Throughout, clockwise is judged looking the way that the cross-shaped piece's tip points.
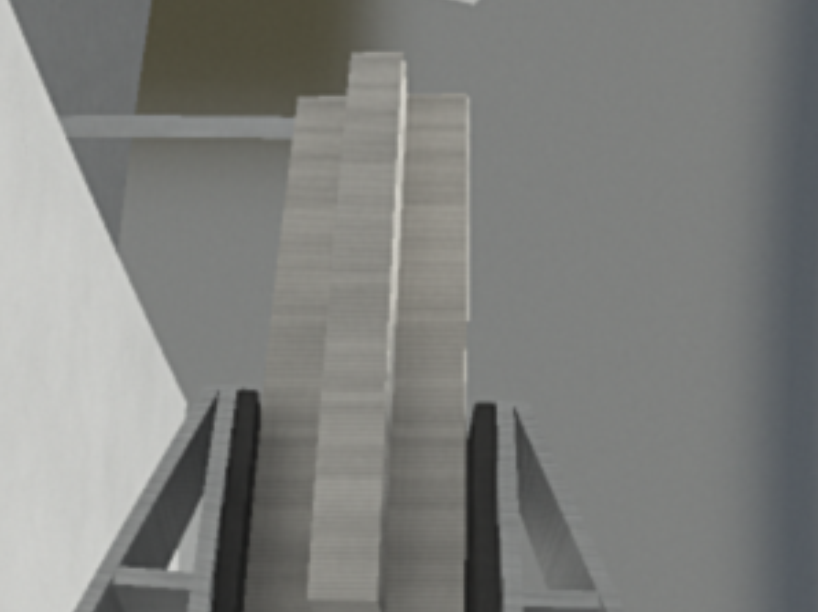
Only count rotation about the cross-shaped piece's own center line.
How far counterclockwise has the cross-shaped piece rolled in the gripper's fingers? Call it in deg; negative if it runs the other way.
+7
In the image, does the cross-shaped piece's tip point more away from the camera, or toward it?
Away
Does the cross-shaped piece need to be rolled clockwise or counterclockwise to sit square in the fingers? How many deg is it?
7° clockwise
